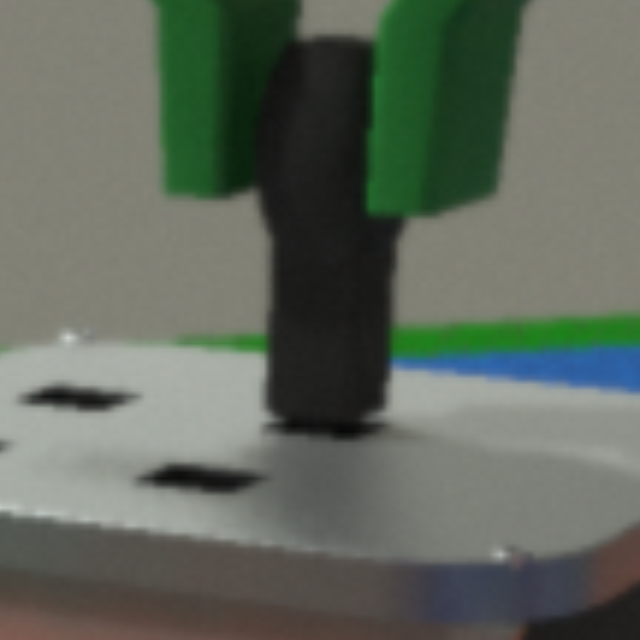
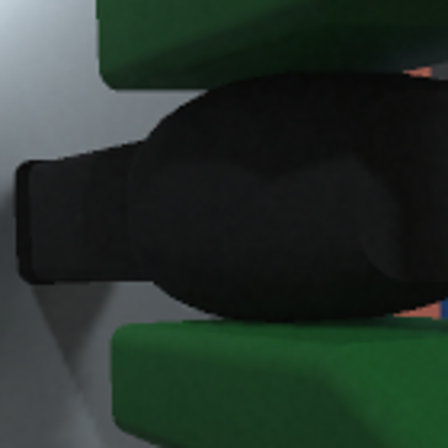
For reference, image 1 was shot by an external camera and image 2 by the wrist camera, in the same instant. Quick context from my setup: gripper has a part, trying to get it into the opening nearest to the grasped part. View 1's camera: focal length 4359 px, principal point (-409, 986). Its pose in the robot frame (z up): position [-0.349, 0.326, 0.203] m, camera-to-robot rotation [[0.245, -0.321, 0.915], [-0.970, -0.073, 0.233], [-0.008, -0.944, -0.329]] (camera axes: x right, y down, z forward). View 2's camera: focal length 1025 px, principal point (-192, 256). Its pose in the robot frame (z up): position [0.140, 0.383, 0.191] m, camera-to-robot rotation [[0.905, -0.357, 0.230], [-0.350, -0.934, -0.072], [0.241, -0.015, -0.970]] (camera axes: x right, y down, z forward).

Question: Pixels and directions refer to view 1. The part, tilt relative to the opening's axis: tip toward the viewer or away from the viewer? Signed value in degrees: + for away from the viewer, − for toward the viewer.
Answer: 0

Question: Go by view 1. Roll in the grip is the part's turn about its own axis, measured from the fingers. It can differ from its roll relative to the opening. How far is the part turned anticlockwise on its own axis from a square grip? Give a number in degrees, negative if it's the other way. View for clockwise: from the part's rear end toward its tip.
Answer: 0
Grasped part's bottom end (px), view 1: (326, 411)
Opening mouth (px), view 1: (325, 425)
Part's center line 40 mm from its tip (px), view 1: (341, 88)
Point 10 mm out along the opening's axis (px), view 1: (329, 346)
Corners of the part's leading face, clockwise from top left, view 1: (263, 414), (302, 398), (388, 407), (350, 424)
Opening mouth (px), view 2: (72, 221)
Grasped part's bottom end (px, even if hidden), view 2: (80, 220)
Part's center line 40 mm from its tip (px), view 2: (371, 192)
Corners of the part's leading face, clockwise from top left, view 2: (28, 166), (127, 165), (132, 273), (32, 277)
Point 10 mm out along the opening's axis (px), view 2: (121, 216)
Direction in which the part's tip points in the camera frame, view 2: [-0.24, 0.02, 0.97]
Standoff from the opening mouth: 1.9 mm
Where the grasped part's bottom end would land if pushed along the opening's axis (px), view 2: (72, 221)
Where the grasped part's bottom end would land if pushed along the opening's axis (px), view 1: (325, 425)
